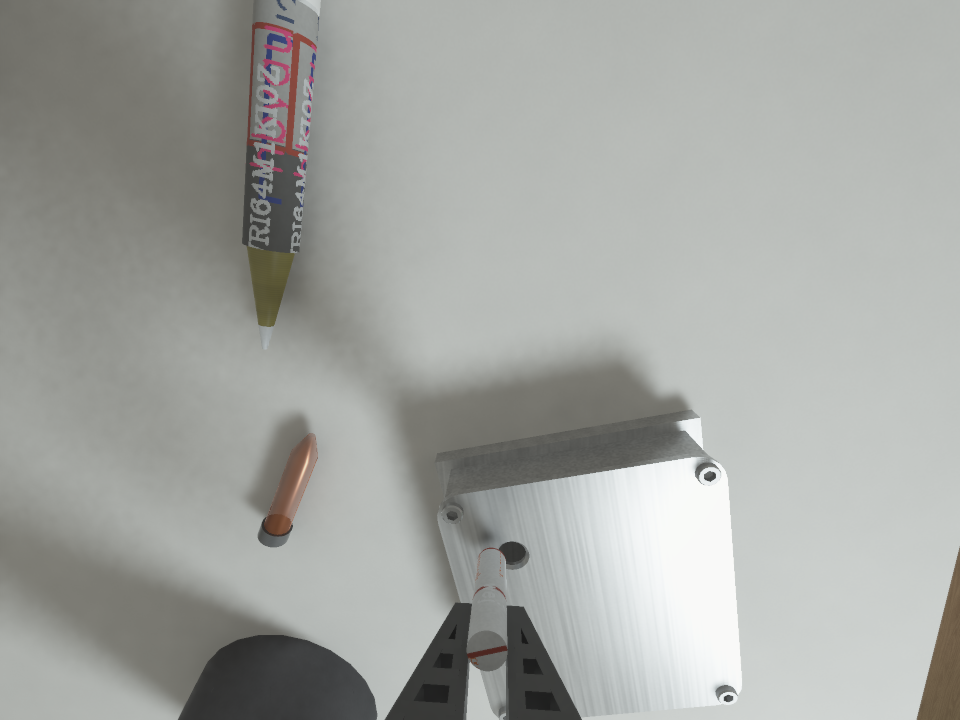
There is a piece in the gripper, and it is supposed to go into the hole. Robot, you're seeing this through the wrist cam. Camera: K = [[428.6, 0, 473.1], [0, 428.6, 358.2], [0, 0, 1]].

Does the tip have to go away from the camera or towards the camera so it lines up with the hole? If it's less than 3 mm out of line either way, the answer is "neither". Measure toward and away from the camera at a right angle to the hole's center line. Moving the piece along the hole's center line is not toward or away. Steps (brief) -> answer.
Tip at [491, 561], hole at [512, 555]
Gap along the axis ≈ 4.6 mm
Pushed straight in, it lands at [491, 550]
Its miss has a component of 4.3 px towards the camera
Scale that way ≈ 2.67 px/mm
Offset = 4.3 / 2.67 = 1.6 mm
=> neither
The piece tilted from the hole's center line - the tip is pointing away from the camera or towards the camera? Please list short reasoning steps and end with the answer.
Tip at [491, 561]
30 mm back along its center line: [488, 623]
If it were straight, that would be at [488, 656]
The difference has a component of 28.1 px towards the camera
At about 3.34 px/mm, that's 28.1 / 3.34 = 8.4 mm
Its back end leans asin(8.4 / 30) = 16° that way, so its tip points away from the camera
=> Away
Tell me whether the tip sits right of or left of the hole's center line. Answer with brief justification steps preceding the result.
Tip at [491, 561], hole at [512, 555]
Gap along the axis ≈ 4.6 mm
Pushed straight in, it lands at [491, 550]
Its miss has a component of 20.0 px left
Scale that way ≈ 3.22 px/mm
Offset = 20.0 / 3.22 = 6.2 mm
=> Left
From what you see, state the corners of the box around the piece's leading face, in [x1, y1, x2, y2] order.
[477, 547, 505, 575]
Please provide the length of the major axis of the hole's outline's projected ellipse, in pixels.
28
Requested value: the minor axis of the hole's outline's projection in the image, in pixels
23
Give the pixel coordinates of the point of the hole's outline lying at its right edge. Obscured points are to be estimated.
[526, 556]
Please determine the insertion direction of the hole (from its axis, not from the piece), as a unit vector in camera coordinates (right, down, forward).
[0.06, -0.28, 0.96]
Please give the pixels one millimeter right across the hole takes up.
3.2
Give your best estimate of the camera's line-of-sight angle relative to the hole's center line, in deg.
41
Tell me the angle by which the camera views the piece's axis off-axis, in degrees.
25
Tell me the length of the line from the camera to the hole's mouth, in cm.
14.7 cm
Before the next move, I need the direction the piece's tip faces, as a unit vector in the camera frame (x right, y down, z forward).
[0.07, 0.00, 1.00]
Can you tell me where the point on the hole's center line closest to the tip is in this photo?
[512, 566]
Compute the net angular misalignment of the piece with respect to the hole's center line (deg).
16
